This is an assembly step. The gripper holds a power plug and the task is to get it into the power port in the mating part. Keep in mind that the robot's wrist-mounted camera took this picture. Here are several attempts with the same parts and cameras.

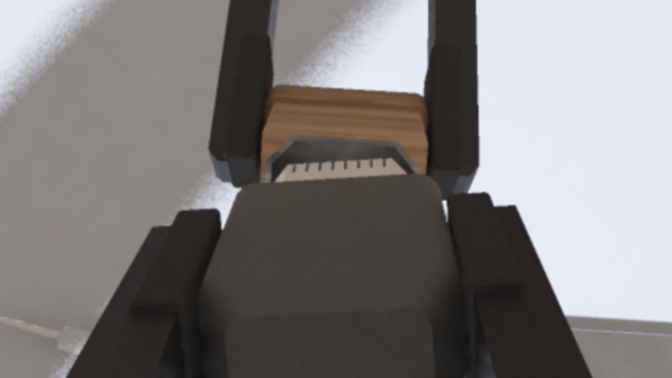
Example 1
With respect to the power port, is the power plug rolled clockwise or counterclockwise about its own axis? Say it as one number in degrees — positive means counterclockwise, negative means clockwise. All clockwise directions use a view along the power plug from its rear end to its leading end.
7
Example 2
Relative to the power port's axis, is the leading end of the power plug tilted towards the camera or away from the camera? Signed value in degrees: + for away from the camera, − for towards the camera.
0
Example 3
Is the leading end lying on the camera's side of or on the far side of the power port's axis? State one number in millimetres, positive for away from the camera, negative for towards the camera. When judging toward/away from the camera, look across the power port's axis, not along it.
0.1
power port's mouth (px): (342, 174)
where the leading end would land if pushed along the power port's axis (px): (342, 175)
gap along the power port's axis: 7.2 mm

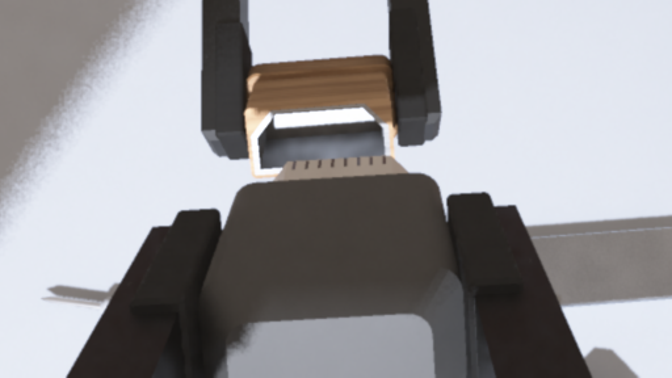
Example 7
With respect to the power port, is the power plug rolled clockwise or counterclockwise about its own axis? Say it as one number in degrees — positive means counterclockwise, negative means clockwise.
0
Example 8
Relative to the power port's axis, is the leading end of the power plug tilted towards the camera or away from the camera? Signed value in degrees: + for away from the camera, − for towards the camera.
3
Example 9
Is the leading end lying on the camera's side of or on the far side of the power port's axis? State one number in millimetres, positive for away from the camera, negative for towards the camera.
-2.5
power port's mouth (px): (320, 138)
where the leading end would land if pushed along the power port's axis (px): (340, 126)
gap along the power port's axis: 27.0 mm

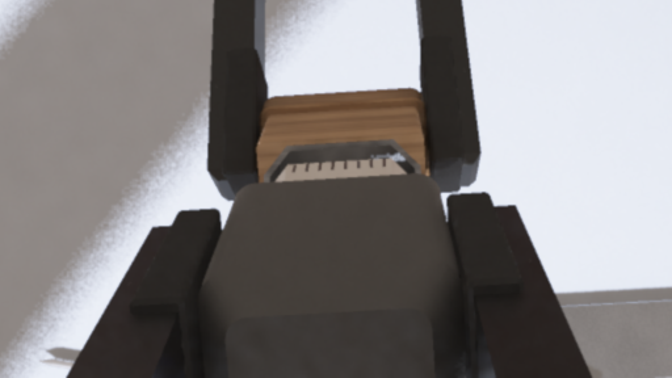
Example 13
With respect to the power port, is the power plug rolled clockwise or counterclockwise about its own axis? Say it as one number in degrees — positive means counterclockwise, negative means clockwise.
0
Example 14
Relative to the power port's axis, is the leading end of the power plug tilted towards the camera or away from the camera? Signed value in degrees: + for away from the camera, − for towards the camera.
0
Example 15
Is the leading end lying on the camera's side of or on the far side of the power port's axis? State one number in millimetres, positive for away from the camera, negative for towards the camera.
0.0
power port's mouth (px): (342, 179)
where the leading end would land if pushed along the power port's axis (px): (342, 179)
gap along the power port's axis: 5.4 mm

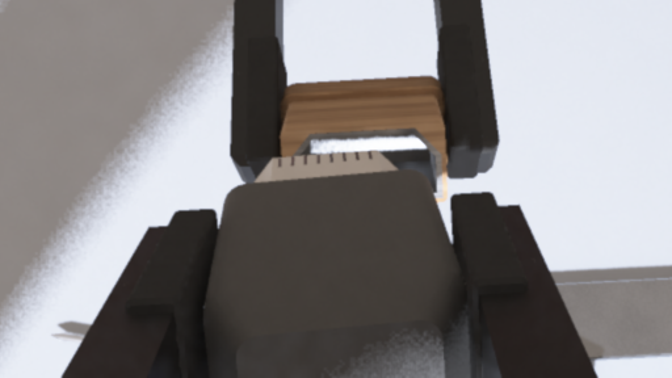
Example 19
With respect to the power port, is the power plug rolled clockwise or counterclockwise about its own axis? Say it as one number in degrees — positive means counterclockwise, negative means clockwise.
0
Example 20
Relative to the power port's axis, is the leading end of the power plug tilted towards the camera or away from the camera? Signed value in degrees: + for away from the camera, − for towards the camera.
-2
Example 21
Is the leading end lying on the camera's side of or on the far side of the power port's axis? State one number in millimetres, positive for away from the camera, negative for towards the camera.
-0.4
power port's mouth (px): (364, 166)
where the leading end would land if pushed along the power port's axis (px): (328, 163)
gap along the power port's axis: 8.6 mm

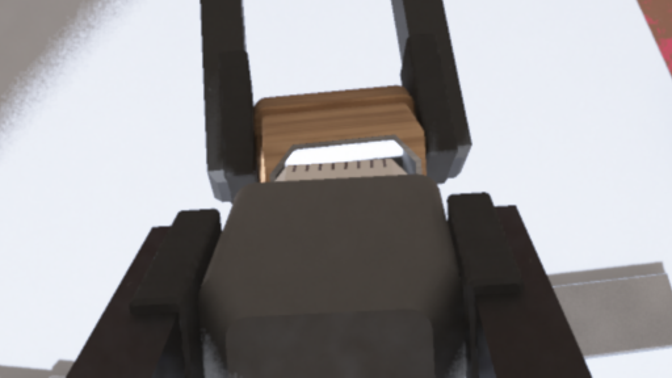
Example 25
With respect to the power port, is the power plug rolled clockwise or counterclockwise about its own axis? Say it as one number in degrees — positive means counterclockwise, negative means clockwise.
0
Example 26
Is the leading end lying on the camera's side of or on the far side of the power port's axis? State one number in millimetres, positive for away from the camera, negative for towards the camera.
-1.4
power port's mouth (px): (346, 175)
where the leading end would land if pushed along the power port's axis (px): (336, 170)
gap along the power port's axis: 9.7 mm

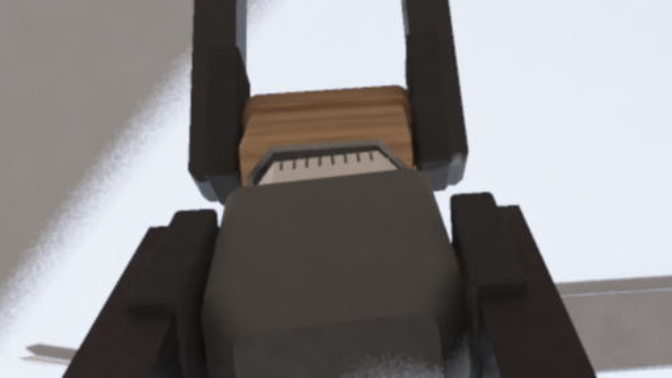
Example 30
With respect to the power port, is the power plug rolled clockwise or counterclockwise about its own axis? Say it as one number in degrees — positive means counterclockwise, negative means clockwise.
2
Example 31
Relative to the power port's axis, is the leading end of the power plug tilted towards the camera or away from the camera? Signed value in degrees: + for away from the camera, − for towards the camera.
-1
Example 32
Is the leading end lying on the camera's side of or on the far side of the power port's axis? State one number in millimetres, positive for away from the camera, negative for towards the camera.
0.1
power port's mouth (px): (327, 180)
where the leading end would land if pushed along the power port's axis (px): (329, 181)
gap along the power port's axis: 2.1 mm

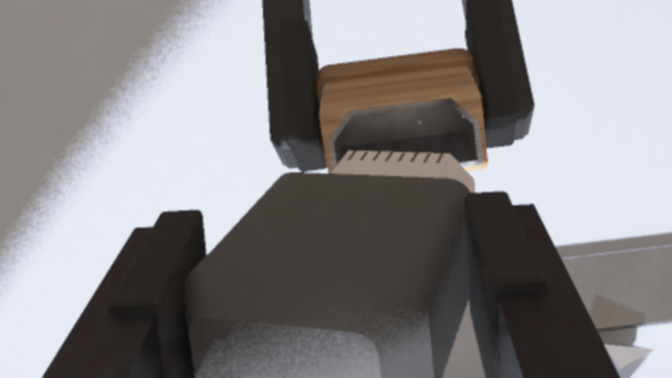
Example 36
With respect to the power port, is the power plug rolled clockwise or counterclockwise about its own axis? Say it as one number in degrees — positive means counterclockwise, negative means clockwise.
-3
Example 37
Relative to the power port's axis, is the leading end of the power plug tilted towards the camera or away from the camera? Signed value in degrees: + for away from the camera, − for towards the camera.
0
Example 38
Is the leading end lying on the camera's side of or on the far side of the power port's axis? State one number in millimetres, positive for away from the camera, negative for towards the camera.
2.3
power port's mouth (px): (404, 139)
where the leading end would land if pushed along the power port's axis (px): (398, 153)
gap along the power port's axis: 12.4 mm
